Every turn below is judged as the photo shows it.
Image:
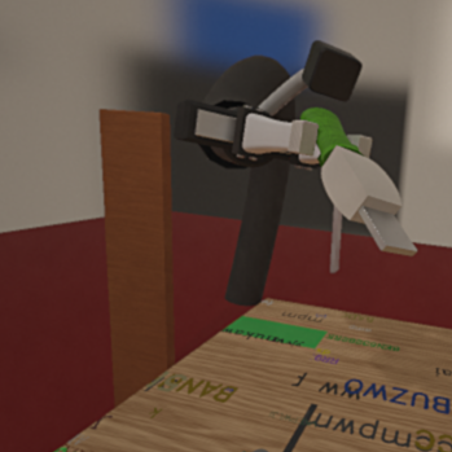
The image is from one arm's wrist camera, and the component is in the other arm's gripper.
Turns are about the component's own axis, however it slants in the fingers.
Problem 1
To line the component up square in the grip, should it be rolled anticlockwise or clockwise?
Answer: anticlockwise
